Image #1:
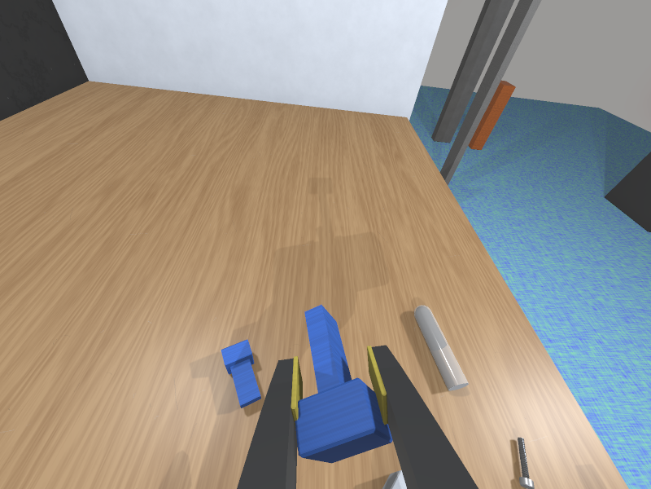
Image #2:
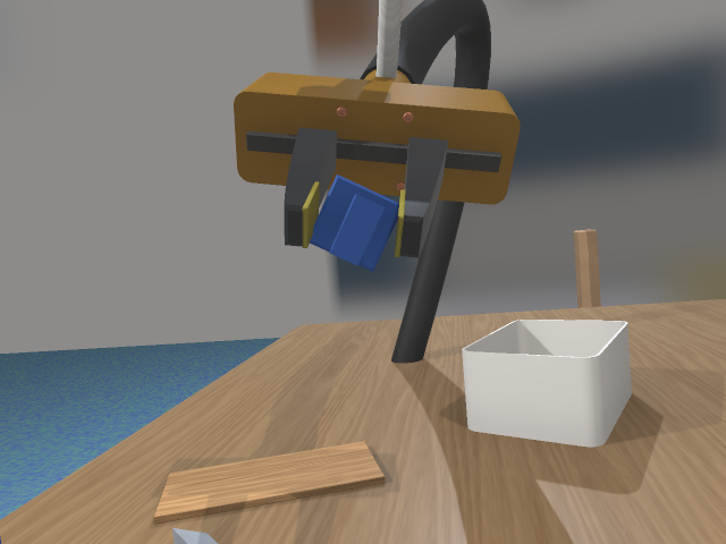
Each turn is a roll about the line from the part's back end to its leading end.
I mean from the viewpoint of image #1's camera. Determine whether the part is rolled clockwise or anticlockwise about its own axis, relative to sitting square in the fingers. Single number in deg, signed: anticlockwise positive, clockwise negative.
20
